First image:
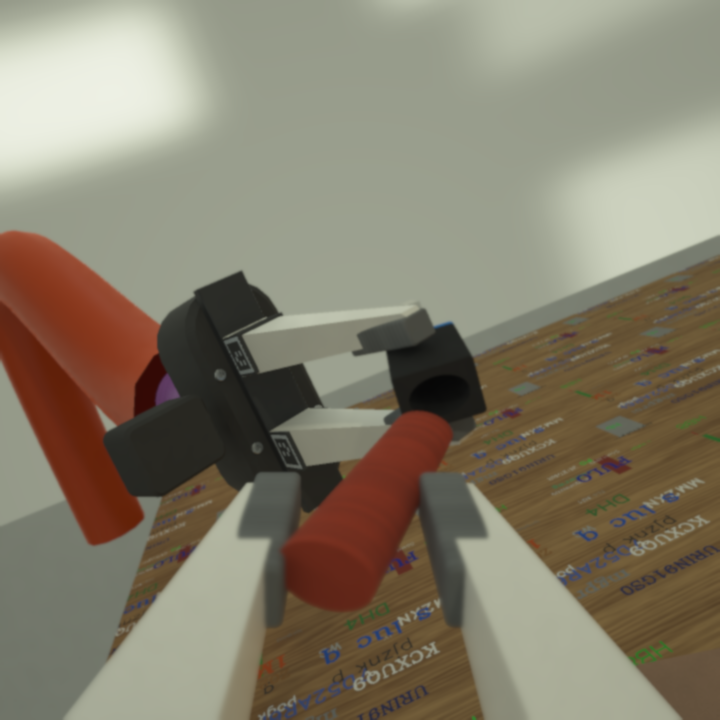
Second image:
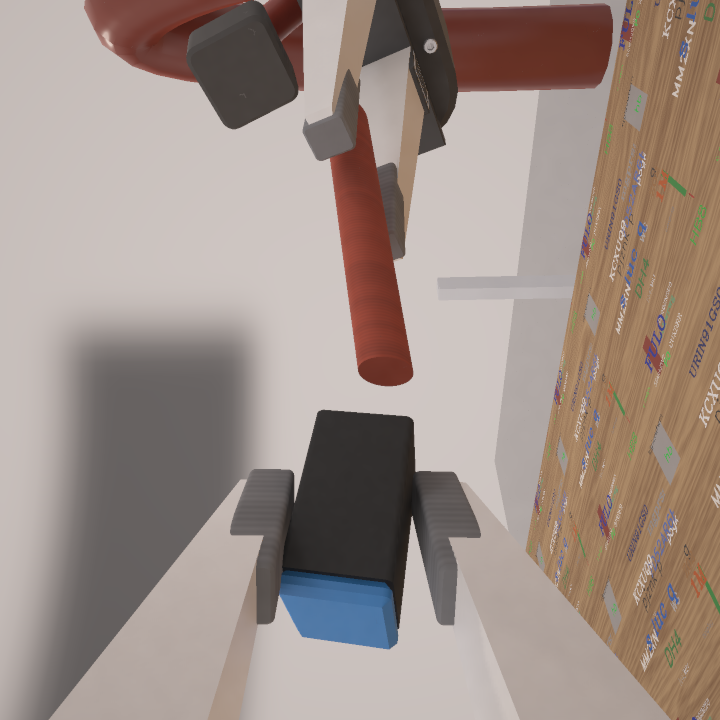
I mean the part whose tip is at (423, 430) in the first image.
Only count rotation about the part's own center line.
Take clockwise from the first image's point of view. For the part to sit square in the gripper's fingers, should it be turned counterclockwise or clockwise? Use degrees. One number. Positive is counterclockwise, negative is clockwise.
+8
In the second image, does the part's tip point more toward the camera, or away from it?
Toward
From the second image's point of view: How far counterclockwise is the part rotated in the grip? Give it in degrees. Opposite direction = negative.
+8
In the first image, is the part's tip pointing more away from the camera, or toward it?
Away
